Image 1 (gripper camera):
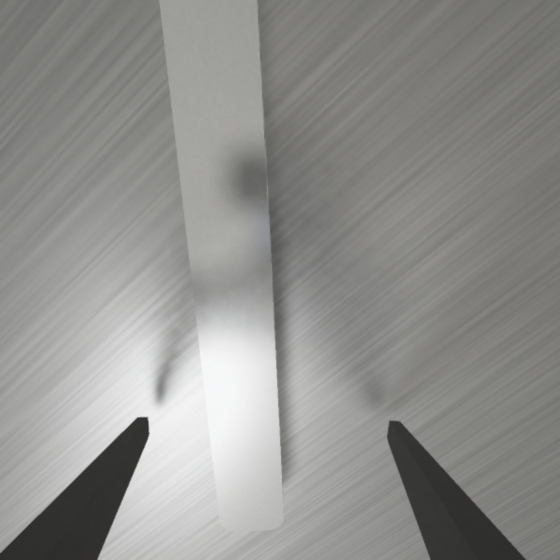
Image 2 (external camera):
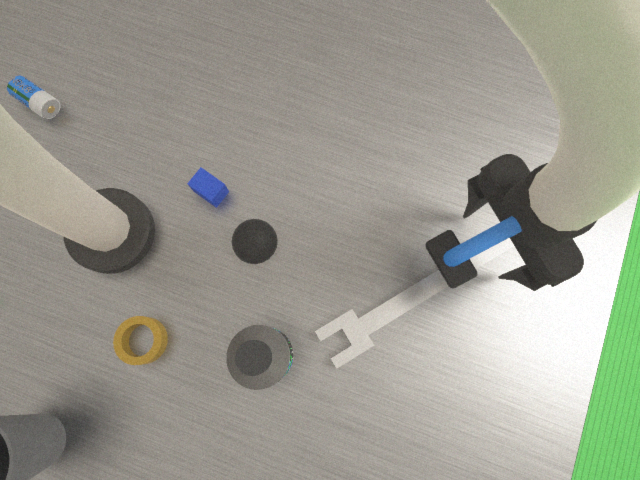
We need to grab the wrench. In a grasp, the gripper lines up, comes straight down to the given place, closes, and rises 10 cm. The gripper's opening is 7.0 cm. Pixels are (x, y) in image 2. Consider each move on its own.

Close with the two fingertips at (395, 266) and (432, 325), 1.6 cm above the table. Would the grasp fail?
Yes

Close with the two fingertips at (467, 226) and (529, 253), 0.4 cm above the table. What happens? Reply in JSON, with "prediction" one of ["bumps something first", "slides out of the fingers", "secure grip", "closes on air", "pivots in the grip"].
{"prediction": "pivots in the grip"}

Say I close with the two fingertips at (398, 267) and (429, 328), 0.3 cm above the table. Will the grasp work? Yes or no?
Yes
